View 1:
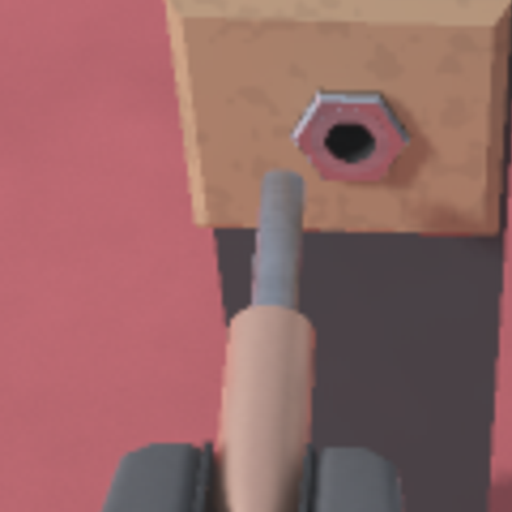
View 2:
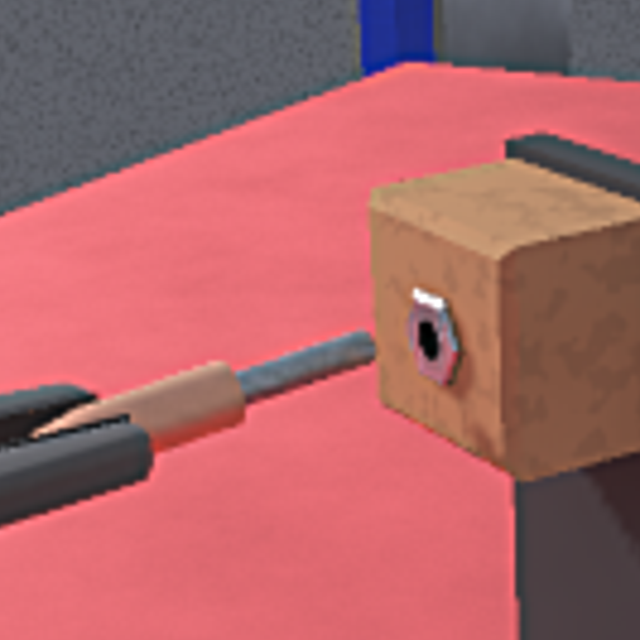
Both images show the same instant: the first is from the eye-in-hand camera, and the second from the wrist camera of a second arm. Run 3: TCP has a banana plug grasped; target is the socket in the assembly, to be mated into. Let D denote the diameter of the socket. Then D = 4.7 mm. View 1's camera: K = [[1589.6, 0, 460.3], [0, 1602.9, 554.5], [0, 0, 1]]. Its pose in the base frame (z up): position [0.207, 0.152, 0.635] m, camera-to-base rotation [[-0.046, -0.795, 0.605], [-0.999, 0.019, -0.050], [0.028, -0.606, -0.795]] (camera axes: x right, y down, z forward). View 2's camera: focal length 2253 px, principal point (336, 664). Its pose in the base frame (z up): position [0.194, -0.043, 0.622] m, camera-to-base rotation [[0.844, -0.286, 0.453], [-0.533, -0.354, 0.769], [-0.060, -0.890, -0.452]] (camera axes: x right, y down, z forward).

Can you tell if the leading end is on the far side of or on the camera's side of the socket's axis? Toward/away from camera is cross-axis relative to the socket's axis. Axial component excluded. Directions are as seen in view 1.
far side
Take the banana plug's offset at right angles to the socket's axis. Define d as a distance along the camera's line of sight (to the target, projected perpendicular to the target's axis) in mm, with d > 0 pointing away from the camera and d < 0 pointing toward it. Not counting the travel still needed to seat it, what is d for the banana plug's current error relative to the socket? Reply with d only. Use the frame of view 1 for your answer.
2
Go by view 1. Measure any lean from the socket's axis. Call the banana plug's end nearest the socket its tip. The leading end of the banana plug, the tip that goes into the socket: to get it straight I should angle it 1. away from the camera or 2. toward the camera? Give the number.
1
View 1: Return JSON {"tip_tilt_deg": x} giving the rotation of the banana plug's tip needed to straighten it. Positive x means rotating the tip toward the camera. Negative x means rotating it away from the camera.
{"tip_tilt_deg": -5}
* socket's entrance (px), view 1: (350, 142)
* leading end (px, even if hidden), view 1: (283, 180)
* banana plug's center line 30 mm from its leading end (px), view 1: (263, 450)
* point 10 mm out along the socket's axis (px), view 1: (344, 215)
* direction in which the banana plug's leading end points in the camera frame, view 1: [0.00, -0.84, 0.54]
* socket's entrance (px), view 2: (428, 340)
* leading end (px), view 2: (370, 345)
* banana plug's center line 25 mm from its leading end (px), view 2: (172, 412)
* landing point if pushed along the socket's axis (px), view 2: (402, 337)
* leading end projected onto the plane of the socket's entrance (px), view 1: (287, 151)
